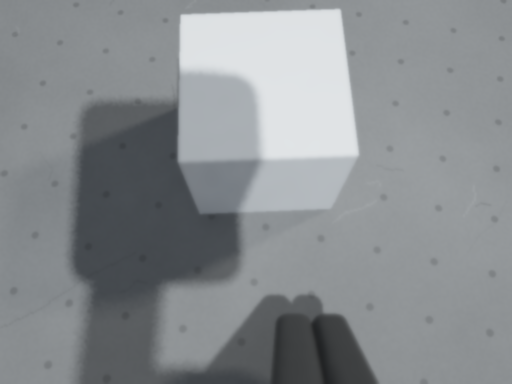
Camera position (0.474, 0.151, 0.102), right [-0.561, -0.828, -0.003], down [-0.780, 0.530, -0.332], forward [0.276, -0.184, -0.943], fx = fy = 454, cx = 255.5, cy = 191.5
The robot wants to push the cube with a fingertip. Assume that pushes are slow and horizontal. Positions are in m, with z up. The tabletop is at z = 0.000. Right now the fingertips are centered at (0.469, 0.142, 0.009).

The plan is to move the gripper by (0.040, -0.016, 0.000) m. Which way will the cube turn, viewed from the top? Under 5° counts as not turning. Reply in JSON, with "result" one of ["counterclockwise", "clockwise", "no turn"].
{"result": "no turn"}

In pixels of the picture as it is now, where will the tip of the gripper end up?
(262, 148)

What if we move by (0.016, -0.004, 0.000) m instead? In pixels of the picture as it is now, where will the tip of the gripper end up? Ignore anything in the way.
(280, 267)

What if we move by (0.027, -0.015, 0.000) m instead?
(292, 196)

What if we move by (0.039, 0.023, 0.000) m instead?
(110, 247)
